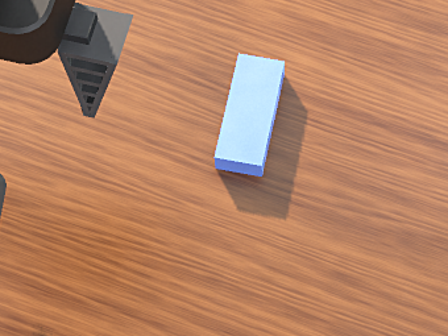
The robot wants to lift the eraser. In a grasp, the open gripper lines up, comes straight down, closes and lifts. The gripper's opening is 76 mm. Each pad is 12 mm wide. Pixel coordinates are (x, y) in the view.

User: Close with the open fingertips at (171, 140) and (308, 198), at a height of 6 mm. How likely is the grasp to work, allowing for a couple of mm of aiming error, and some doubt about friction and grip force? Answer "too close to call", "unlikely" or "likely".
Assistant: too close to call
